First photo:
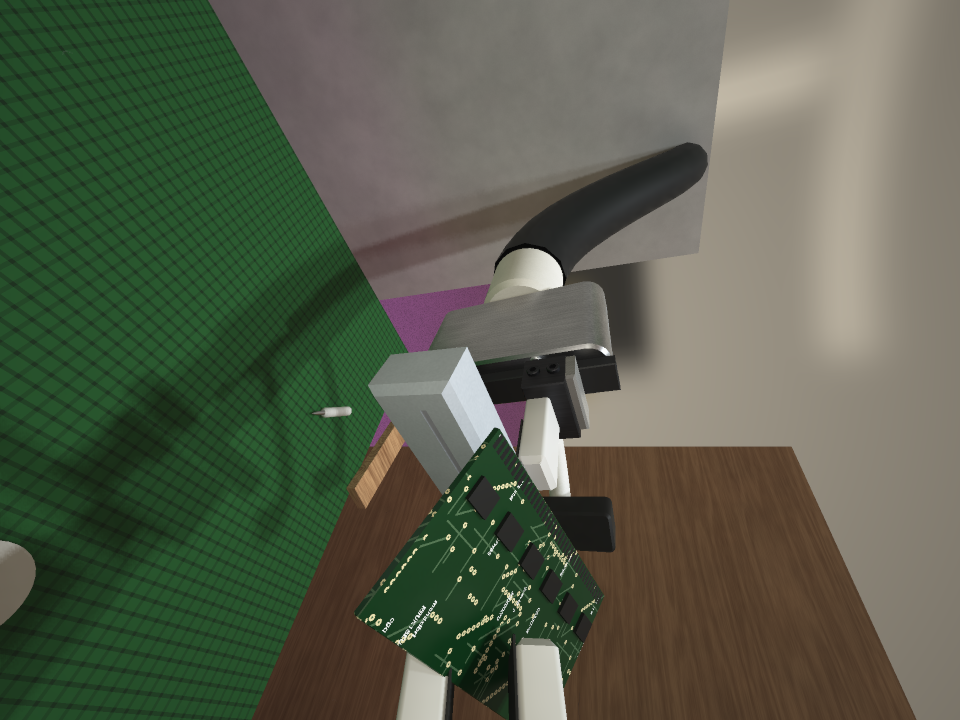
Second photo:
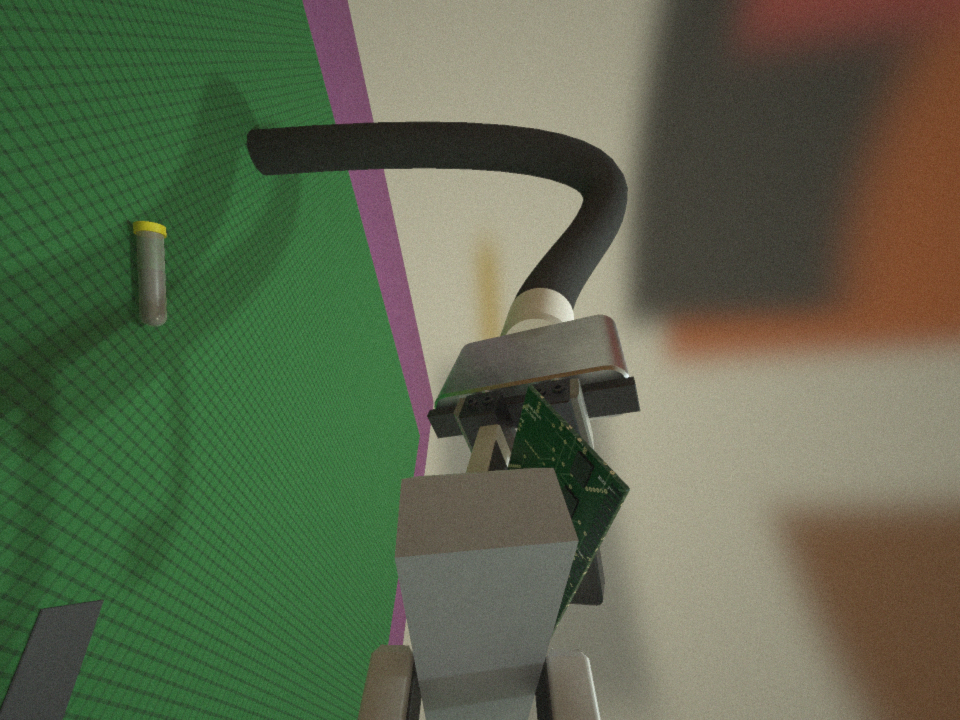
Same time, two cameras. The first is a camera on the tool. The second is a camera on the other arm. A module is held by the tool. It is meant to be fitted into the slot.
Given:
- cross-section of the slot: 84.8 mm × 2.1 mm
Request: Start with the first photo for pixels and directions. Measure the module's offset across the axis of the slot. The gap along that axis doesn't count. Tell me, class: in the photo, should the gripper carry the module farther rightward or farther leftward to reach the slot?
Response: It should carry it farther leftward.

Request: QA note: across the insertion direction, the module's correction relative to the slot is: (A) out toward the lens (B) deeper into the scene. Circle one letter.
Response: B

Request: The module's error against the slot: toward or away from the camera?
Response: Toward

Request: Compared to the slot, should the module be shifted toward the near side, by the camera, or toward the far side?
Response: Toward the far side, 13.8 mm.

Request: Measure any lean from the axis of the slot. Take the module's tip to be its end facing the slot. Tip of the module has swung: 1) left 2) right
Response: 2

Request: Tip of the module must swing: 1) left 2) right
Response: 1

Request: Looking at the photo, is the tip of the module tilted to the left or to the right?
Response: To the right.

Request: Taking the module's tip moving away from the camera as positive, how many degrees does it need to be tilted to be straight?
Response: 11°
